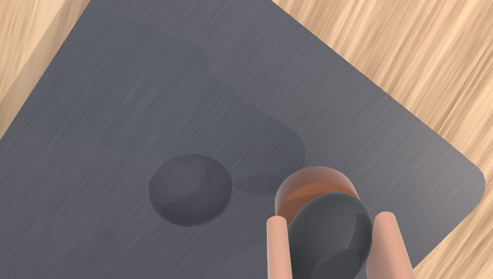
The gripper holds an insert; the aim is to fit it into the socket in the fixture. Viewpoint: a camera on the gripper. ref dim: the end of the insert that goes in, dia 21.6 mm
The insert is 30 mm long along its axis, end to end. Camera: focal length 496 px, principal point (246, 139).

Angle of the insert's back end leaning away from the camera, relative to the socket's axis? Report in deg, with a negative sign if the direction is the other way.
-7

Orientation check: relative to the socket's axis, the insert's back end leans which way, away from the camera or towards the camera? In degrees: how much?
7° towards

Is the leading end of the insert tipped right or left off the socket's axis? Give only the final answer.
Right

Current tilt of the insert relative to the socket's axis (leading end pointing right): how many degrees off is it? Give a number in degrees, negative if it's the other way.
7

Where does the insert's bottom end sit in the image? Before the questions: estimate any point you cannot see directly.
(315, 202)

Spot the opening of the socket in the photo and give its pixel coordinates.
(191, 191)

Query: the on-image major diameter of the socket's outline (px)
85

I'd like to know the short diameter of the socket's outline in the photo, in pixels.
72

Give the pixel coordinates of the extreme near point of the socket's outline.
(178, 156)

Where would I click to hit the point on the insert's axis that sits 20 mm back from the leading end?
(327, 244)

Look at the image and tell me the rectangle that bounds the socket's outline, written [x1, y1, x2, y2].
[148, 154, 232, 226]

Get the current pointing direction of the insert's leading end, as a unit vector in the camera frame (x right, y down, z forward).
[0.00, -0.35, 0.94]

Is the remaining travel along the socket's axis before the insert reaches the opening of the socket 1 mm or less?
No

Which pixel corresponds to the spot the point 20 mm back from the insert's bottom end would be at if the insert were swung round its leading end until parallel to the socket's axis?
(339, 249)

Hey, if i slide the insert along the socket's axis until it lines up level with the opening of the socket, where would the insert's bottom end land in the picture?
(305, 182)
